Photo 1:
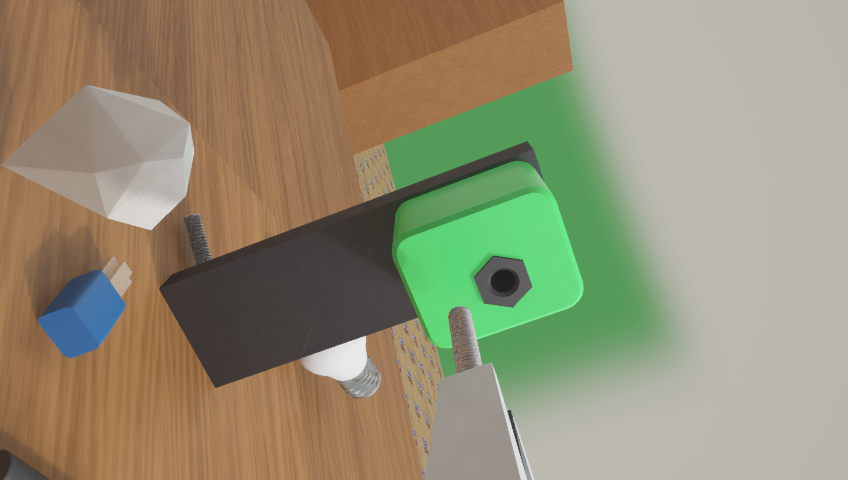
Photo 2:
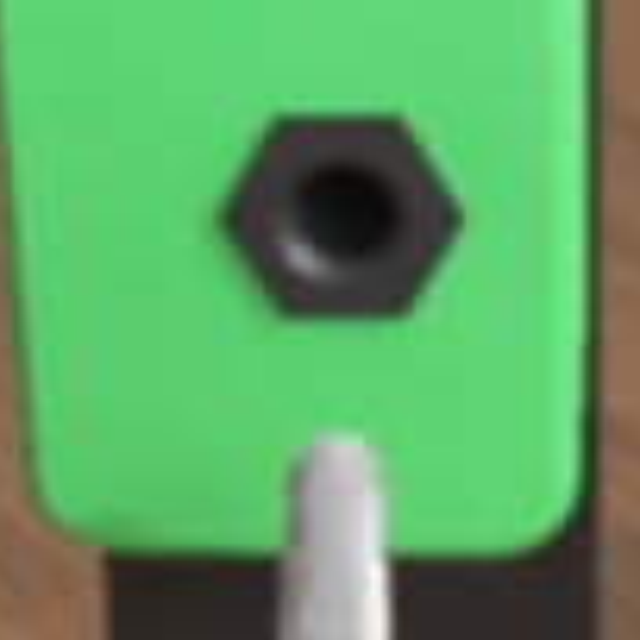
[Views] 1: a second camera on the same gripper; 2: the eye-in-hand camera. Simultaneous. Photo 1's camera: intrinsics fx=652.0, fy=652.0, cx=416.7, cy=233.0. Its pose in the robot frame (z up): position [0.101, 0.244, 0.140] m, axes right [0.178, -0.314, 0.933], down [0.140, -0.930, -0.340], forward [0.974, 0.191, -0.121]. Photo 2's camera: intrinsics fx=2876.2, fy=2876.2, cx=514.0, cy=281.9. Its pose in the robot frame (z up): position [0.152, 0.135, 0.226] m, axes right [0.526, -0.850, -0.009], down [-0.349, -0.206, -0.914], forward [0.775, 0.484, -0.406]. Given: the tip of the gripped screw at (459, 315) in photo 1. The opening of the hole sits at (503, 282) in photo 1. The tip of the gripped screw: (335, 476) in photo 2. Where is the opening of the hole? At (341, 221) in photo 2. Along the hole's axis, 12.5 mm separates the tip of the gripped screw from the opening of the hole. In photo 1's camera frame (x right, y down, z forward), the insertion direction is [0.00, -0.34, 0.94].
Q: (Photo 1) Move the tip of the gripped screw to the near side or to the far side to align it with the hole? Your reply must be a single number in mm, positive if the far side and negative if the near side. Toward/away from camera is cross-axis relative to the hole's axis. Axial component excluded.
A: -3
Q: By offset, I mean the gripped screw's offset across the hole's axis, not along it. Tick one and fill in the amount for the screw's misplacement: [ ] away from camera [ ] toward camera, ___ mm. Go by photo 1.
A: Away from camera, 3 mm
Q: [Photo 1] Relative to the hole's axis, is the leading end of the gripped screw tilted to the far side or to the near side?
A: near side
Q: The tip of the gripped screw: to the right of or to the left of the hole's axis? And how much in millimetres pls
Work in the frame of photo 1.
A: 17 mm left
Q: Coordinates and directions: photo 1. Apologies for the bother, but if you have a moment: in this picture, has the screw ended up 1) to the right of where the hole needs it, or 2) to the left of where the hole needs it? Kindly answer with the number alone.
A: 2
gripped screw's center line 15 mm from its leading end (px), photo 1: (464, 340)
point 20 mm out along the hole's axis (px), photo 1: (511, 308)
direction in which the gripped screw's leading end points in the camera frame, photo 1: [-0.04, -0.42, 0.91]
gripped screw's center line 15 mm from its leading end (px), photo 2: (334, 569)
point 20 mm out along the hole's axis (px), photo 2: (316, 323)
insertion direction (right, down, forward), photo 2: [0.04, -0.41, 0.91]
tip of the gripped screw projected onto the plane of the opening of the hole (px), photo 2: (349, 407)
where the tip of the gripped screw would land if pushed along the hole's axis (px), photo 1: (457, 299)
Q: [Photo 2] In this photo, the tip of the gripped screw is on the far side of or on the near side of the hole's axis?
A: far side
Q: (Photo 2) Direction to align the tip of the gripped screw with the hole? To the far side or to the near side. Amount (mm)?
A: 17 mm to the near side
